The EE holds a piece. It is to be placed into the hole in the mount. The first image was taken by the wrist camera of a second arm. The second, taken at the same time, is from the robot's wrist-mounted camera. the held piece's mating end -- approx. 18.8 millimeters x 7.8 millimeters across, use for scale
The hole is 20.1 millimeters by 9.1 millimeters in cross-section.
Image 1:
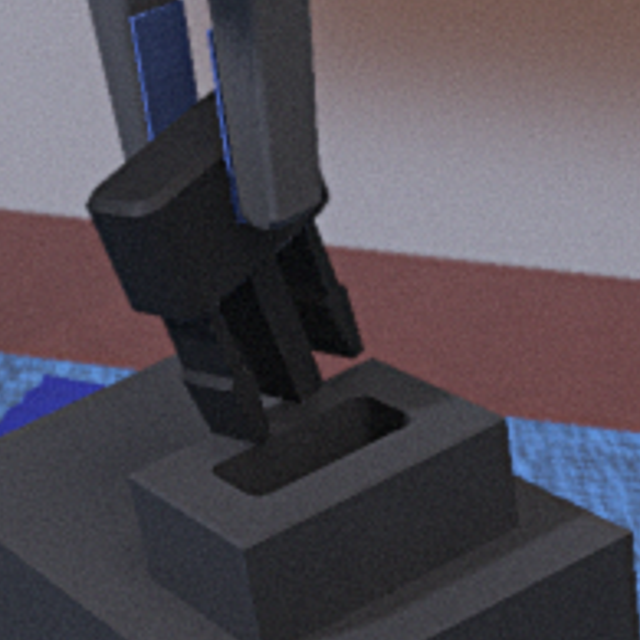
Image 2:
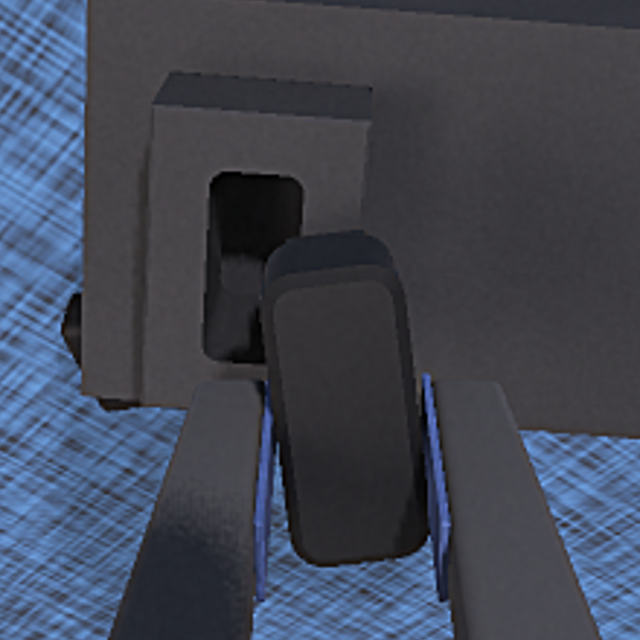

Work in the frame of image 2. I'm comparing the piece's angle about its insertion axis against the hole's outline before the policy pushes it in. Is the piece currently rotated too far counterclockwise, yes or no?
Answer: Yes.
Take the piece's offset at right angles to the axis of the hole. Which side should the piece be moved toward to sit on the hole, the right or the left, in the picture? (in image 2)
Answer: left
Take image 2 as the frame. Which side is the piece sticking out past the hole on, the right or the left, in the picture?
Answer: right
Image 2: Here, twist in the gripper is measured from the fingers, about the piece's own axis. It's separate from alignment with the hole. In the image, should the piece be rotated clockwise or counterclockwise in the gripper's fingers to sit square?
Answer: clockwise
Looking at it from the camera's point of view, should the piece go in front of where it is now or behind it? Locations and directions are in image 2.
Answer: front
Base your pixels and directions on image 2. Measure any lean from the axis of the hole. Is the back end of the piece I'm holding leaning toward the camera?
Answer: Yes.
